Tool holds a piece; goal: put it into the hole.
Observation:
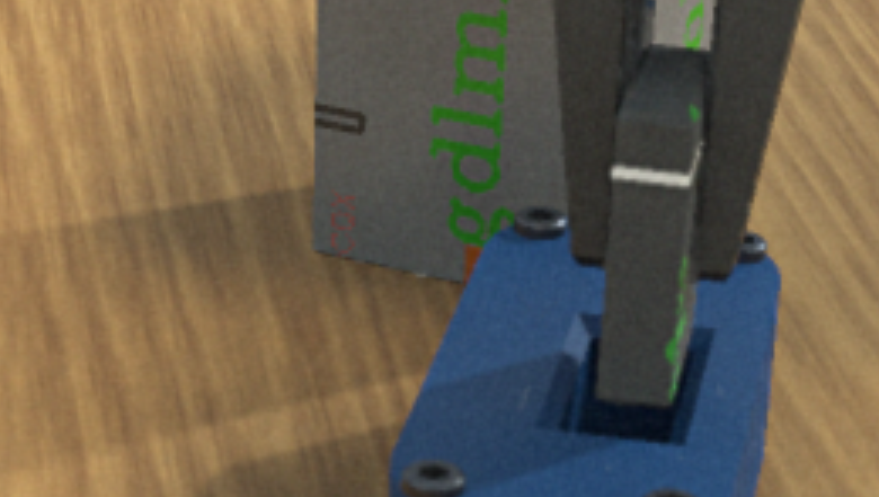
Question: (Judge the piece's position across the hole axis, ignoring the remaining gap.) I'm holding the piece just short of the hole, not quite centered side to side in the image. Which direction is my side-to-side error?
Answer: Rightward.
